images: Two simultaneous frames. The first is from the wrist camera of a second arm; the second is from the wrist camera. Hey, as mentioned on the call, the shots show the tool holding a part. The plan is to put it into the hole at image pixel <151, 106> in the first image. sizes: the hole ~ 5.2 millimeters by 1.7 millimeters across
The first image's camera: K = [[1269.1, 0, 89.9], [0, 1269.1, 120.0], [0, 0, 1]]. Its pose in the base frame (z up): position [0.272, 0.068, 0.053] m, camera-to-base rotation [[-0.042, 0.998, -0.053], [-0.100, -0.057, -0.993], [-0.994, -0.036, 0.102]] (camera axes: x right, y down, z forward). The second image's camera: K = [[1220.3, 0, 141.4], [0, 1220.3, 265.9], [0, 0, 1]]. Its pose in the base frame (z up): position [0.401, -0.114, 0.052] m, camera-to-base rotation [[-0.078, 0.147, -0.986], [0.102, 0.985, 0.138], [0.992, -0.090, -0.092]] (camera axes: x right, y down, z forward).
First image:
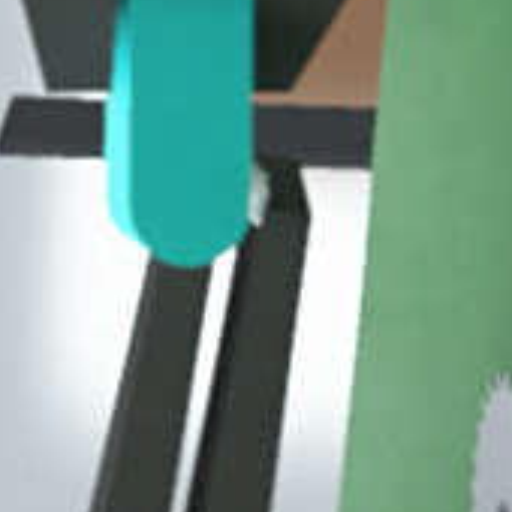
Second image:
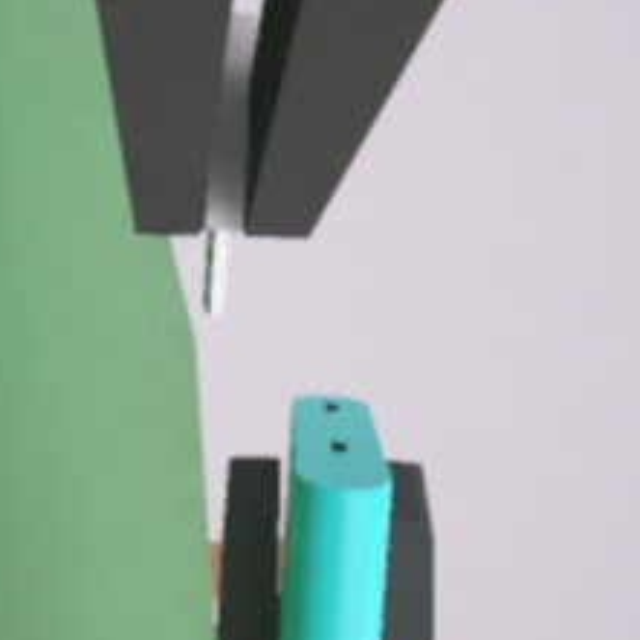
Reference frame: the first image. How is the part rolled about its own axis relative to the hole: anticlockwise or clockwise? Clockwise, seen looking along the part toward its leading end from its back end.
Anticlockwise
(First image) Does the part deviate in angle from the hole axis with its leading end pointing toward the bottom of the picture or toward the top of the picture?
Down
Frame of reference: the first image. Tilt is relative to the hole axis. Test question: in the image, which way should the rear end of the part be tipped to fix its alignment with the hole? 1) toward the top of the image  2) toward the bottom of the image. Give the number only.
2
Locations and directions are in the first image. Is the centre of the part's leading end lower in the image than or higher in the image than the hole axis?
Lower
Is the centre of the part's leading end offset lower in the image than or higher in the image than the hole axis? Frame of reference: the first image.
Lower
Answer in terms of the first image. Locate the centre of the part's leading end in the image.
(259, 208)
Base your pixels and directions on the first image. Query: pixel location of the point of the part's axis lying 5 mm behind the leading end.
(252, 200)
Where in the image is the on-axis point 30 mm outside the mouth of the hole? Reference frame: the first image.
(131, 120)
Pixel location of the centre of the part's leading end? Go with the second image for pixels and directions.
(212, 313)
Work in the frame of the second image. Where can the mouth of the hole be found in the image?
(339, 446)
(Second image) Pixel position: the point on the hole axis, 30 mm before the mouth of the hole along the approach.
(356, 189)
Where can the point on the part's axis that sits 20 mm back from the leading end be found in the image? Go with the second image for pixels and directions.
(225, 127)
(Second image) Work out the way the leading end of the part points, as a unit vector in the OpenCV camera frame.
[-0.07, 1.00, -0.03]
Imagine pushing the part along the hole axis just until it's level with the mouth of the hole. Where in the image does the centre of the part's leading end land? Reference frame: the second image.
(205, 467)
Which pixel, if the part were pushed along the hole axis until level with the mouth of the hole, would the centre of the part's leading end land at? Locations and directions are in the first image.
(286, 211)
